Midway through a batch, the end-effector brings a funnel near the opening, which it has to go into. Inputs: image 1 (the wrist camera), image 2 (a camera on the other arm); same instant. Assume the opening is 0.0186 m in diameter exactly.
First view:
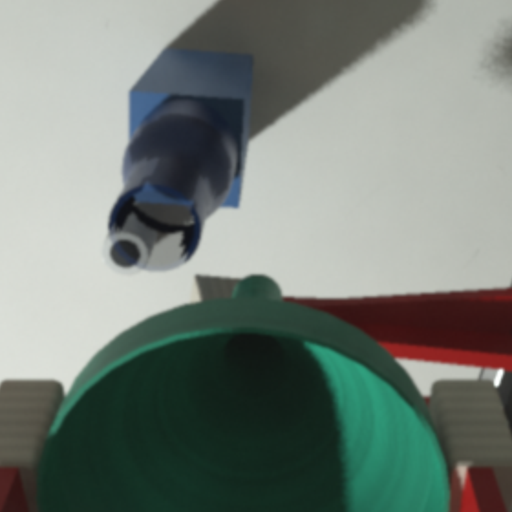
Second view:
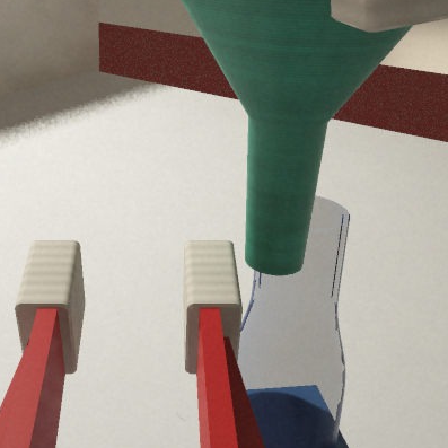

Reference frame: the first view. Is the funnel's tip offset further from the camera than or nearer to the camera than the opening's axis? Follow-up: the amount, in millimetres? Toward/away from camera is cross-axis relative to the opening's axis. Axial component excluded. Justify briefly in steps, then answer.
The first view: leading end at (257, 296), opening at (154, 229)
The second view: leading end at (273, 260), opening at (304, 211)
Let g be the gap along the axis, d the offset away from the first view's camera, and s the offset to the right in the first view
s ≈ 26.7 mm
In the first view it looks 5.9 mm out along the axis: 0.37 g + 0.91 d - 0.17 s = 5.9
In the second view it looks -10.8 mm out along the axis: 0.91 g - 0.09 d - 0.4 s = -10.8
Solving: g = 1.0 mm, d = 11.1 mm
Final answer: Further, 11.1 mm

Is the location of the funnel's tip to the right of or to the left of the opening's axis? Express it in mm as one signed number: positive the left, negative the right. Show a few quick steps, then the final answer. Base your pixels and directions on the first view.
Leading end at (257, 296), opening at (154, 229)
Gap along the axis ≈ 1.1 mm
Pushed straight in, it lands at (257, 294)
Its miss has a component of 114.1 px to the right
Scale that way ≈ 4.27 px/mm
Offset = 114.1 / 4.27 = 26.7 mm
Final answer: -26.7

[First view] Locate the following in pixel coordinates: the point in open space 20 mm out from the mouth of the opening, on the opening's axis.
(141, 262)

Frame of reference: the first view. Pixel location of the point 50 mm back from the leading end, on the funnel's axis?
(249, 410)

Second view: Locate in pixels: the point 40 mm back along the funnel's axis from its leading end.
(292, 68)

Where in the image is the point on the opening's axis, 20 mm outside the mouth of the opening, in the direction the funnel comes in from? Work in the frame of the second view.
(313, 133)

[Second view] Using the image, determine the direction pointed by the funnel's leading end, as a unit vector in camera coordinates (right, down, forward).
[-0.02, 0.93, 0.37]

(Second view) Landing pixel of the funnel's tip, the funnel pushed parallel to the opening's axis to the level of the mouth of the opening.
(273, 265)
